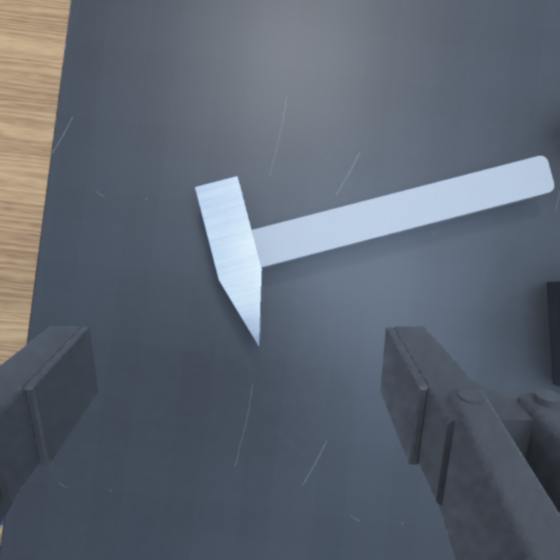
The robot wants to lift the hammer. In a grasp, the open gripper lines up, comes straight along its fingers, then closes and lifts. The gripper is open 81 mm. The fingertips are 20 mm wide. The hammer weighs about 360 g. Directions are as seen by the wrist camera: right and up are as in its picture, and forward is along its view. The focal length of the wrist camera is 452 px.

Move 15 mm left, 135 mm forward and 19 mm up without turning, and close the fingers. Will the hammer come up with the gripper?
Yes

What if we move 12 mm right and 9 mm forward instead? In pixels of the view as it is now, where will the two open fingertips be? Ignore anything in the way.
(146, 353) and (413, 353)

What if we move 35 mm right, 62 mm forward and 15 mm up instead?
(238, 298) and (431, 298)

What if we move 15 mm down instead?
(94, 413) and (382, 412)
